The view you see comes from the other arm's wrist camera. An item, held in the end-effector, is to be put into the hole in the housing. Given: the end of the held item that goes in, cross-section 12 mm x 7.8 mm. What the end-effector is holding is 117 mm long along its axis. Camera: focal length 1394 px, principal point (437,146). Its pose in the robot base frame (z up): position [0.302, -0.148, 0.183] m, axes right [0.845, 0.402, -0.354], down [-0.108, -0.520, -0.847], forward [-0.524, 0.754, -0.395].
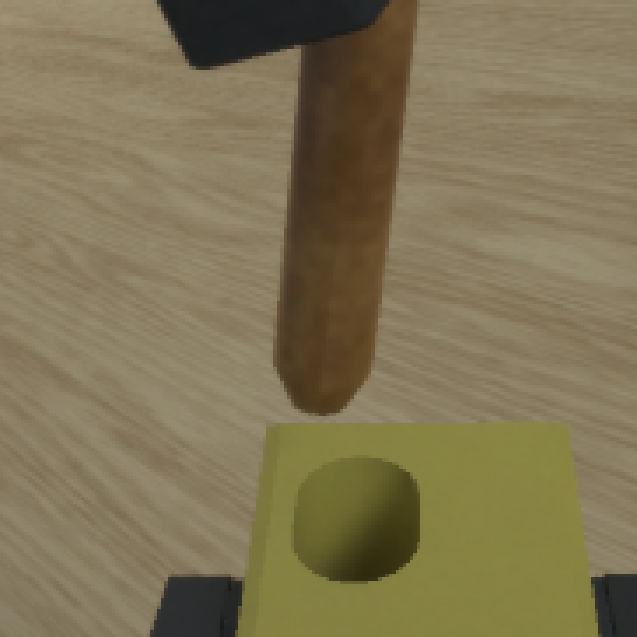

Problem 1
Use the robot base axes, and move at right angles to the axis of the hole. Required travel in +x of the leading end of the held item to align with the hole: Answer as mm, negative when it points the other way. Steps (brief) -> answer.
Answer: Move right ≈ 2.7 mm, along [0.80, 0.48, -0.35]
Move away from the camera ≈ -2.4 mm, along [-0.48, 0.87, 0.08]
x: 2.7 × 0.8 + -2.4 × -0.48 = 3.3 mm
So: 3.3

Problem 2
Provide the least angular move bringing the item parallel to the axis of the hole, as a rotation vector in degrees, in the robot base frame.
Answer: [7, -4, -2]

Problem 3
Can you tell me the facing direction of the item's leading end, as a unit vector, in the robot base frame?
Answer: [-0.41, -0.23, -0.88]

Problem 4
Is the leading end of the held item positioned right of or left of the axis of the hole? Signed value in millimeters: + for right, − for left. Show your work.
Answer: Leading end at (319,389), hole at (357,516)
Gap along the axis ≈ 11.4 mm
Pushed straight in, it lands at (324,498)
Its miss has a component of 32.2 px left
Scale that way ≈ 12.06 px/mm
Offset = 32.2 / 12.06 = 2.7 mm
So: -2.7

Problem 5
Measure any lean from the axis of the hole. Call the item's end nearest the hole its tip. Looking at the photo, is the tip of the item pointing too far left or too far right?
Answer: It's pointing too far left.

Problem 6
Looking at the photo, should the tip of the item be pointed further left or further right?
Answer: It should be pointed further right.

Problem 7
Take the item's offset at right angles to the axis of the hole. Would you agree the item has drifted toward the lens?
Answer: No

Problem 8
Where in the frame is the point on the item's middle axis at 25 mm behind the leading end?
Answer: (351,101)

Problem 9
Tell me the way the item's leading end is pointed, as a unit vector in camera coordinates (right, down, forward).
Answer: [-0.13, 0.91, 0.39]

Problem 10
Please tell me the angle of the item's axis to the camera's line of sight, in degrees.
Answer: 56°

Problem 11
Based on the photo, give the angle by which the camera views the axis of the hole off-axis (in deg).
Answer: 47°

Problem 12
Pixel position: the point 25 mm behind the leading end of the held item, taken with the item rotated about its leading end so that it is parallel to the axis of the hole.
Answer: (307,110)

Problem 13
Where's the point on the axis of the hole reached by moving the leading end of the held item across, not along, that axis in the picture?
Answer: (354,406)
